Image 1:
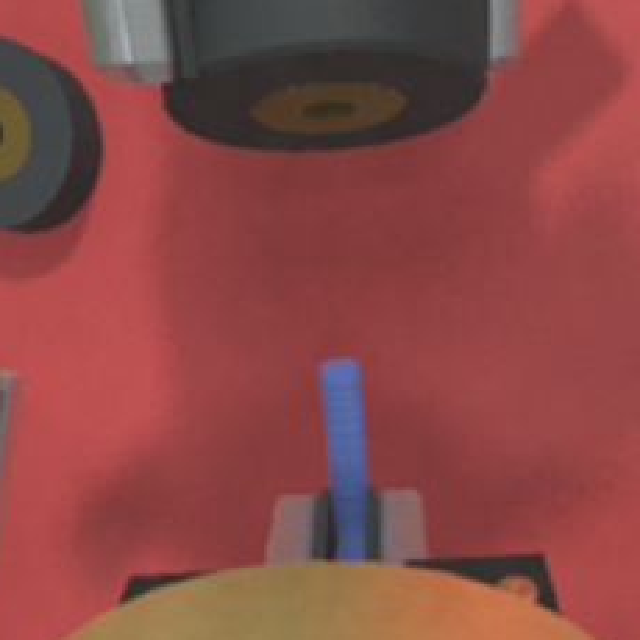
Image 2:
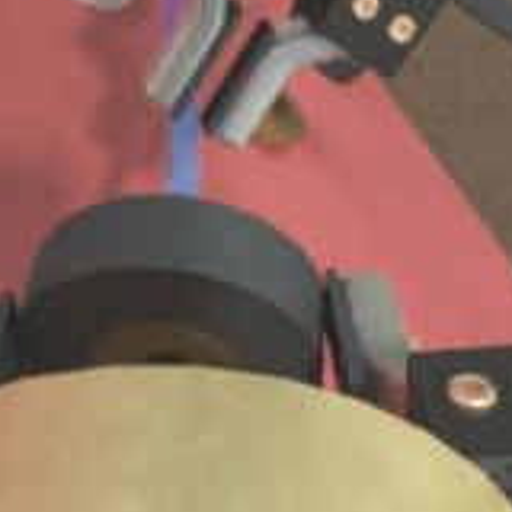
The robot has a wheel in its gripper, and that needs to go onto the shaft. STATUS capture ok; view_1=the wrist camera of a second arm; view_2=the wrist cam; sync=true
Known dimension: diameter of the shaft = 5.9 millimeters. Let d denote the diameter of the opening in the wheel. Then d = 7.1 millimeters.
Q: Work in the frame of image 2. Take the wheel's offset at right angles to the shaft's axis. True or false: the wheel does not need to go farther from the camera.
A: False

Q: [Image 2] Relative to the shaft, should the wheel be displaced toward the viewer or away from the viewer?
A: Away from the viewer

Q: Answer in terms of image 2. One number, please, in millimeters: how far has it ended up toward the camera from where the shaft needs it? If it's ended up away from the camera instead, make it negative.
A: +2.5 mm

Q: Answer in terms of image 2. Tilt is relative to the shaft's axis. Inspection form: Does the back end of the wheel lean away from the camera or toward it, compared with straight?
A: The back end leans 15° away from the camera.

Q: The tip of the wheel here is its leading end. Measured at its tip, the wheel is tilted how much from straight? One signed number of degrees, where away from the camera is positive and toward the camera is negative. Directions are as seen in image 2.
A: -15°

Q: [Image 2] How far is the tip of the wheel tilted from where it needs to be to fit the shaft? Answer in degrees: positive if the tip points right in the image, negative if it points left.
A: +7°

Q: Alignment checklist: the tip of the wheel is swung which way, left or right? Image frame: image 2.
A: right

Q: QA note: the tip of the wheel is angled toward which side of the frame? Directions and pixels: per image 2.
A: Right
